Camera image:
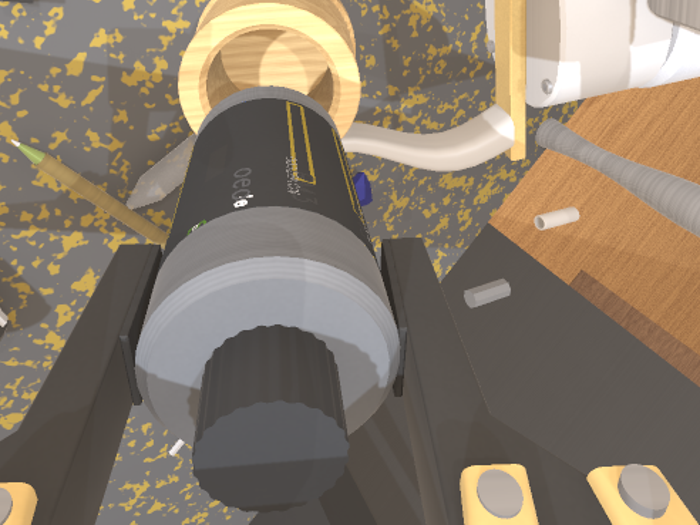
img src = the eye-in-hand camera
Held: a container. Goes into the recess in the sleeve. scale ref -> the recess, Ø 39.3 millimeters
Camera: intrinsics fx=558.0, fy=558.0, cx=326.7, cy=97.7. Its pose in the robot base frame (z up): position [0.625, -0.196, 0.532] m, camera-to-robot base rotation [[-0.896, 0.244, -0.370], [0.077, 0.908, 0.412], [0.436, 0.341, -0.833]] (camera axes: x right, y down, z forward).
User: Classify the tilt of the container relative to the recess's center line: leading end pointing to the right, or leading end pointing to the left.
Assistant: left
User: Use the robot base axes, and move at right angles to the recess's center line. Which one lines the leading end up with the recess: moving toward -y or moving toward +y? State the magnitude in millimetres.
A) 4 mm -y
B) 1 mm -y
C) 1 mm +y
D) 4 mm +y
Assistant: A
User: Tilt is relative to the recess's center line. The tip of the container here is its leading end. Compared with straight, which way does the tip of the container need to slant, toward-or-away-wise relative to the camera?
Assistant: Toward the camera
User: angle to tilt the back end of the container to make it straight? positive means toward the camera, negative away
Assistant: -4°
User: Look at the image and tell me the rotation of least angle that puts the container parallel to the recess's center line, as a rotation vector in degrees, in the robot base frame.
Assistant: [-3, 4, 1]
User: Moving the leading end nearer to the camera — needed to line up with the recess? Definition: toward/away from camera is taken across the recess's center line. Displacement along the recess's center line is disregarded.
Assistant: yes
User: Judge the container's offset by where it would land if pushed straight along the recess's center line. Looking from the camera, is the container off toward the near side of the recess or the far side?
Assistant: Far side
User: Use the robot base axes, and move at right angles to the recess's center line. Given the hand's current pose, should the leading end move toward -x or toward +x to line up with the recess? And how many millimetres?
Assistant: 1 mm +x
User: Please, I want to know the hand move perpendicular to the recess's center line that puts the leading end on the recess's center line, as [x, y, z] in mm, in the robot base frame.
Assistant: [0.8, -4.0, -0.3]
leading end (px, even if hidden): x=268, y=151
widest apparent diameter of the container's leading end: 130 px
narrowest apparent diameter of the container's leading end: 116 px
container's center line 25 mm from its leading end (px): x=269, y=201
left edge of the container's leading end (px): x=202, y=145
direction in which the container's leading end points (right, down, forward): [-0.10, -0.35, 0.93]
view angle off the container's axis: 26°
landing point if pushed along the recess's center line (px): x=274, y=104
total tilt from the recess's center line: 5°
